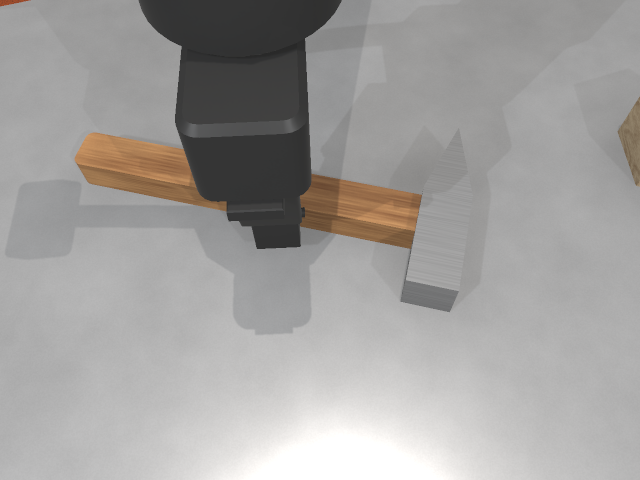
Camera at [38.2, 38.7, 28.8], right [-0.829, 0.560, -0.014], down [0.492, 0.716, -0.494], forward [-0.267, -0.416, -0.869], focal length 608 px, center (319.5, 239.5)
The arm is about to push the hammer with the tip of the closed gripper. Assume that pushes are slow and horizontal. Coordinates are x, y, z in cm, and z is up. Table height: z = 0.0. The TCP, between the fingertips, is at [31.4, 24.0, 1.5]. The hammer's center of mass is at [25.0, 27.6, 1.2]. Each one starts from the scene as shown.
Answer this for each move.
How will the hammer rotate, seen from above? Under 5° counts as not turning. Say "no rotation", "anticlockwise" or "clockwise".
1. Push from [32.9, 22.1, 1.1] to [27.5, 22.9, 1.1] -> clockwise
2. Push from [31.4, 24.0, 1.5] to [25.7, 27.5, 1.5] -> clockwise
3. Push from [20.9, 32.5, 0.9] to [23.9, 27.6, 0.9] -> anticlockwise
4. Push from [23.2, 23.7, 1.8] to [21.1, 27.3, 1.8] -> clockwise
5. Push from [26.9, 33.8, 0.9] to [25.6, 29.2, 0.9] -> no rotation
